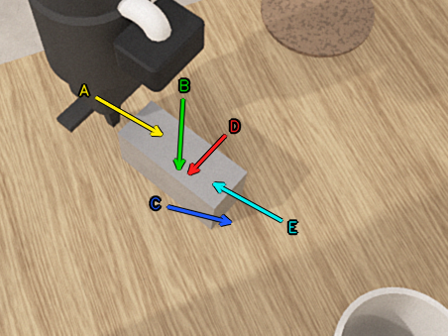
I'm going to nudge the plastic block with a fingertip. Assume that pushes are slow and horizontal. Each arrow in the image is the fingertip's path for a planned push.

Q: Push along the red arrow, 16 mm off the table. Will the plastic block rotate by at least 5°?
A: Yes
